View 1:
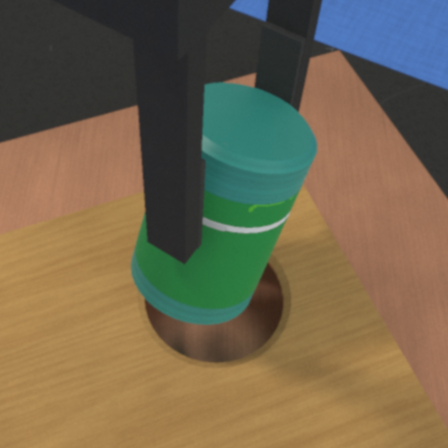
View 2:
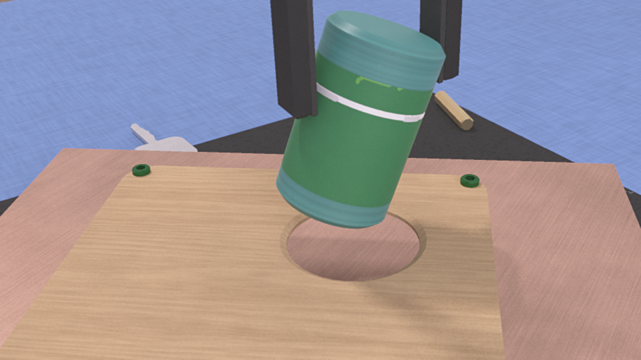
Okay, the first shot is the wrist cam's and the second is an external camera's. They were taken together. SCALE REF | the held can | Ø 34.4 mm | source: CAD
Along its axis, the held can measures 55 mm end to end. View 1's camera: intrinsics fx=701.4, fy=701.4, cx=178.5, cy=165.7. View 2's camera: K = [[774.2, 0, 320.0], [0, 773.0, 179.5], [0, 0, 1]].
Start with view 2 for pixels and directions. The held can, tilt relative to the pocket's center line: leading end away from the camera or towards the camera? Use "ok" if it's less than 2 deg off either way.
towards
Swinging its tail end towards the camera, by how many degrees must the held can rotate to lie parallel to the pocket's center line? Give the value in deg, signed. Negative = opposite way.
7
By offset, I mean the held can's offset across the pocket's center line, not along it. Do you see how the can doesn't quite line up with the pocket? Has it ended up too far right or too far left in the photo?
It's ended up too far left.
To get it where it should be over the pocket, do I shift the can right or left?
right
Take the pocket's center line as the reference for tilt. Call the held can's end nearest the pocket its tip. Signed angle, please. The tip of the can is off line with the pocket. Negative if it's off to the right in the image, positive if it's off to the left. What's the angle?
19°
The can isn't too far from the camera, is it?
Yes, it is.
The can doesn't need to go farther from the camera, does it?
No, it doesn't.
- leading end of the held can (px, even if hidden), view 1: (190,279)
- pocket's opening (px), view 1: (214,293)
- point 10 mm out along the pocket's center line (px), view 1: (215,277)
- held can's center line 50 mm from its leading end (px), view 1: (243,135)
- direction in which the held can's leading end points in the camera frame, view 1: [-0.24, 0.77, 0.59]
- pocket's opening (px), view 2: (352,237)
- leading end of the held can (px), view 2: (329,202)
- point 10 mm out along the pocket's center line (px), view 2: (352,209)
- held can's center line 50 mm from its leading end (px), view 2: (383,45)
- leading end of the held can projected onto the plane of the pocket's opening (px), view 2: (330,234)
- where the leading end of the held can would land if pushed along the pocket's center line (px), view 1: (189,297)
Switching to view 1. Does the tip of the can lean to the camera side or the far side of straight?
It leans to the camera side, by 16°.
